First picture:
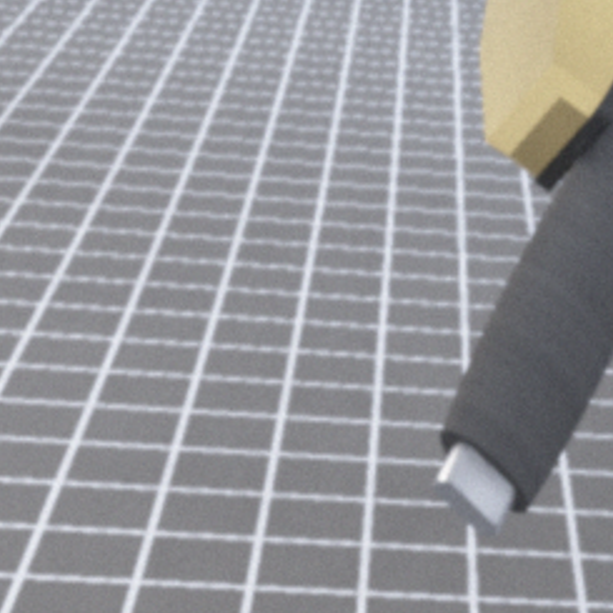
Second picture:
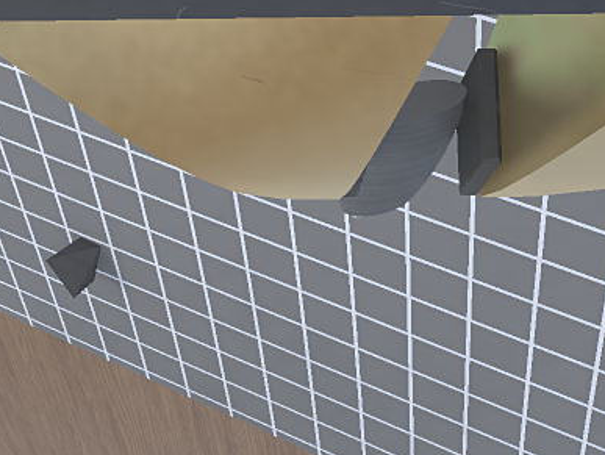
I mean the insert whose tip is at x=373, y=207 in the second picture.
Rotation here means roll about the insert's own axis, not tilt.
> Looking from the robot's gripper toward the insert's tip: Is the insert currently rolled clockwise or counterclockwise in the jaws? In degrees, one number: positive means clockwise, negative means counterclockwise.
-11.0
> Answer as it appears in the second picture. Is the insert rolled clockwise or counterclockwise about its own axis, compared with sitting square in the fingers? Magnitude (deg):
11.0° counterclockwise
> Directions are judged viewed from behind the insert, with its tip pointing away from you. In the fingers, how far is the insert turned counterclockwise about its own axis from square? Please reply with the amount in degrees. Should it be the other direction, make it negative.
11.0
